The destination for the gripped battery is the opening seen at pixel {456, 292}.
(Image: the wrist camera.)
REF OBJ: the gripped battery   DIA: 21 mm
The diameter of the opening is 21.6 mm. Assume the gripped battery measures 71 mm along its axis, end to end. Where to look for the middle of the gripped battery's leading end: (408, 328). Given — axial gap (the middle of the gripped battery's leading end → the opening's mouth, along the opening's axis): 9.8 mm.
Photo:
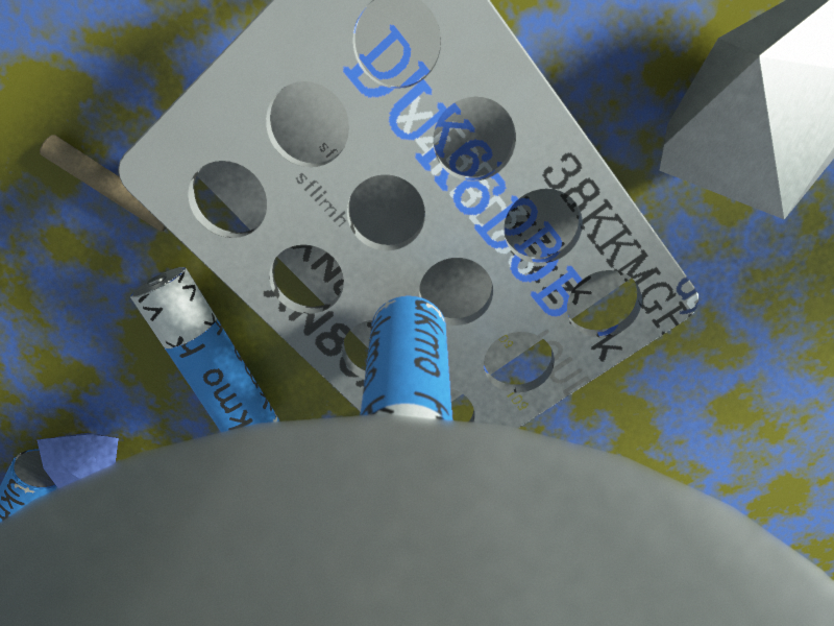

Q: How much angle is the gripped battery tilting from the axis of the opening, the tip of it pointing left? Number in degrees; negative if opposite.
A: 1
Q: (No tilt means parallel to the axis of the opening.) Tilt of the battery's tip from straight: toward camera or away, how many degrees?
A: Toward, 4°
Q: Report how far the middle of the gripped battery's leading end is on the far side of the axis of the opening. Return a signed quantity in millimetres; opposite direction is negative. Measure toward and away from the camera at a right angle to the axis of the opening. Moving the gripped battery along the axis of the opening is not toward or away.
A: 6.5
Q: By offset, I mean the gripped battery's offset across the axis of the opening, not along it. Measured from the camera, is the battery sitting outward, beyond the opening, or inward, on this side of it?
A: Outward
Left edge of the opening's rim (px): (419, 292)
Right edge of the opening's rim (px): (493, 291)
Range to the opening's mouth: 18.8 cm
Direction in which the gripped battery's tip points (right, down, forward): [0.01, -0.50, 0.86]
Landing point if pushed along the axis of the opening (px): (409, 313)
